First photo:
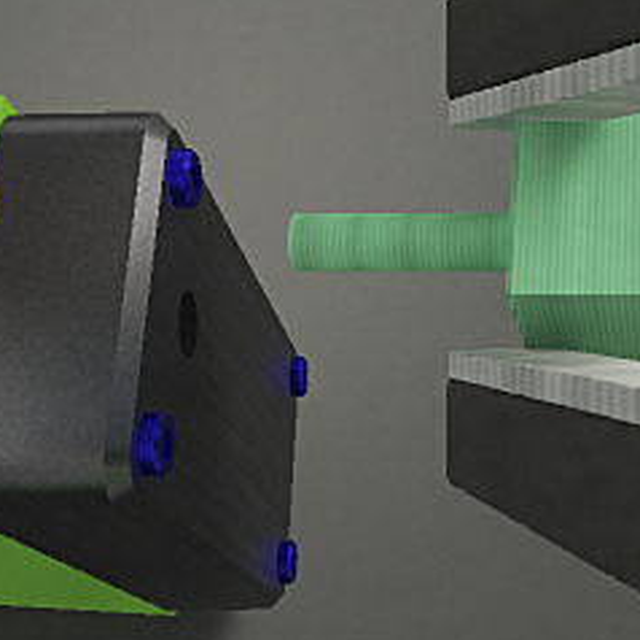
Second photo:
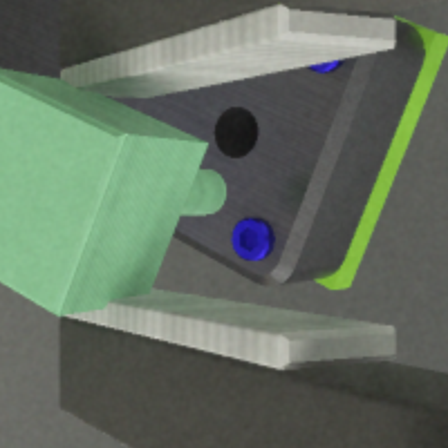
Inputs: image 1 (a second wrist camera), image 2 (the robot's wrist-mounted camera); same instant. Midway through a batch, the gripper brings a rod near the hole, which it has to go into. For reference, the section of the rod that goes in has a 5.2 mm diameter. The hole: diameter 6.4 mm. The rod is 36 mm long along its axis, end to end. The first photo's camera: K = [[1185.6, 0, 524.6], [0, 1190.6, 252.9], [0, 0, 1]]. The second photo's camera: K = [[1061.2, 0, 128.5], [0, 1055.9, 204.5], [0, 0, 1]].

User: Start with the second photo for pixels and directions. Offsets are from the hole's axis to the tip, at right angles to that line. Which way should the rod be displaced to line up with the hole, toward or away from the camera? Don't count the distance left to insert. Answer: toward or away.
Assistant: away

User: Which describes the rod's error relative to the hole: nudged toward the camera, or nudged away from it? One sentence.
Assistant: It's nudged toward the camera.

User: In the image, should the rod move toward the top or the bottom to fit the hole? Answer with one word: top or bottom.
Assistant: top

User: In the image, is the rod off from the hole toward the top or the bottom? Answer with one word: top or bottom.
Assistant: bottom

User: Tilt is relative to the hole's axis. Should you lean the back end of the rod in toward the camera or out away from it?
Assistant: away

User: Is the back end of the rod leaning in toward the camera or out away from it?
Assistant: toward
